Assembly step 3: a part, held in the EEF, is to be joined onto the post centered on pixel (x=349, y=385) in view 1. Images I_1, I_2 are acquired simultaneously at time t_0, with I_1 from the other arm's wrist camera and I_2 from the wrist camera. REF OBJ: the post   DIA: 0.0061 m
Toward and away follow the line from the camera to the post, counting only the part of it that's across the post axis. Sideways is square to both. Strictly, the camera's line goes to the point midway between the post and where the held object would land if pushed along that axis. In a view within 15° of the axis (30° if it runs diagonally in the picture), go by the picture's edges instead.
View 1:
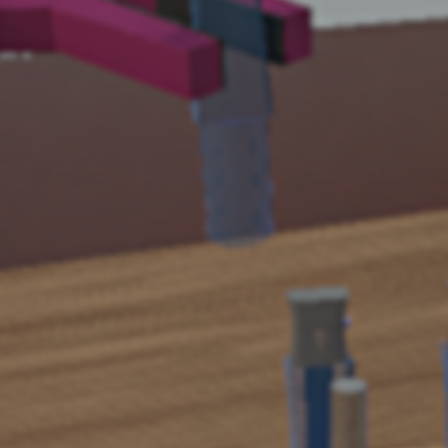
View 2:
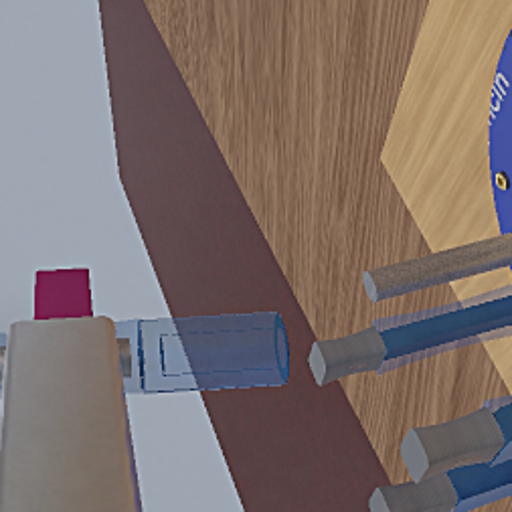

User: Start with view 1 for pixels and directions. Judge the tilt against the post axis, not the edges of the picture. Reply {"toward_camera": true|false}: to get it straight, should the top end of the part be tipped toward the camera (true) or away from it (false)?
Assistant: {"toward_camera": false}

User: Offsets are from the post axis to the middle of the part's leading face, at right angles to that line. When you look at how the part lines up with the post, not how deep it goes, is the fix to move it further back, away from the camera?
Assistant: No

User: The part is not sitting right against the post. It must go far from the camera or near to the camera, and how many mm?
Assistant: Near to the camera, by 10.8 mm.

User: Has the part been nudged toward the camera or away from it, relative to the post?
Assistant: Away from it

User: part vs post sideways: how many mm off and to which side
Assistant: 19.2 mm, left

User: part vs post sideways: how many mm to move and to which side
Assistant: 19.2 mm, right

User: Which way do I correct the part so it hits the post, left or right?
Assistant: right
